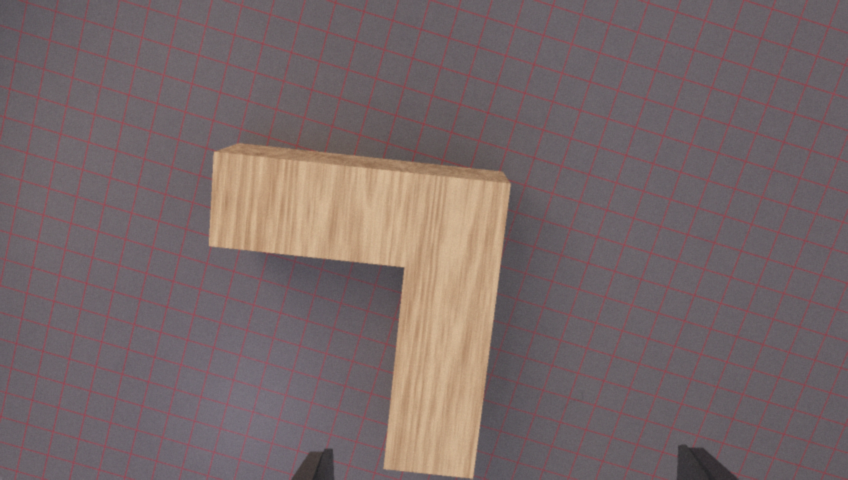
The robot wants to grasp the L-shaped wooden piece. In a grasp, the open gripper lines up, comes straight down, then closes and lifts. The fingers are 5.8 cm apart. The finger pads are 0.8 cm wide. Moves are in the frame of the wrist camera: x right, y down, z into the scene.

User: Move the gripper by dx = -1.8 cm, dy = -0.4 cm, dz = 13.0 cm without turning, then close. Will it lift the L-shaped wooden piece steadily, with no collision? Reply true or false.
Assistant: true

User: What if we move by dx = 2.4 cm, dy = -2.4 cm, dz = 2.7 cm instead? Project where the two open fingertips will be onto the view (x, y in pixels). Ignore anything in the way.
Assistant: (466, 314) and (754, 310)

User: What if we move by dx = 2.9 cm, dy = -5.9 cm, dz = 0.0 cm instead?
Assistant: (501, 122) and (845, 116)
